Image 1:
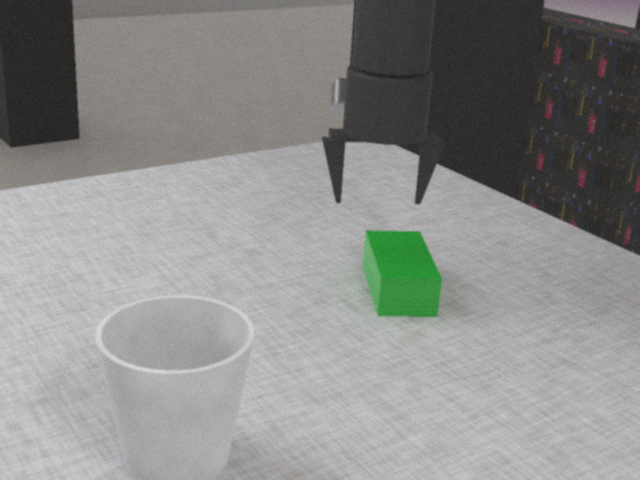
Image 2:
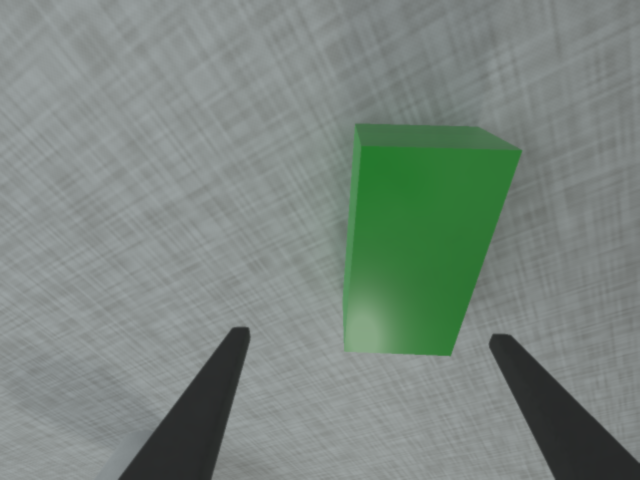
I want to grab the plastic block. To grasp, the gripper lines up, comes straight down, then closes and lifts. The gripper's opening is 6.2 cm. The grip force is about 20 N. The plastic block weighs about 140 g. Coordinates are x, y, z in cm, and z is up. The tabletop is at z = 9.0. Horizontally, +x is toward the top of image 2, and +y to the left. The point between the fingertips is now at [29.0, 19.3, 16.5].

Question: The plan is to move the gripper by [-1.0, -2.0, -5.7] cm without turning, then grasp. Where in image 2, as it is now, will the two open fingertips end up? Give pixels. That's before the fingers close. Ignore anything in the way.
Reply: [329, 249] and [475, 251]

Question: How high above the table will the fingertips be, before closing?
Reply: 1.8 cm

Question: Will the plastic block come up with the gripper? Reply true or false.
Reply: true

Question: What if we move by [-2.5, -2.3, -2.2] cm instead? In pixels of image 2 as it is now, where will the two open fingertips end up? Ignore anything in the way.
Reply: [335, 335] and [510, 340]

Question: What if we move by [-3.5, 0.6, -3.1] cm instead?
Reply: [263, 335] and [418, 340]

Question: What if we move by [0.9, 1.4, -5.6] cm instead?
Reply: [244, 209] and [400, 211]
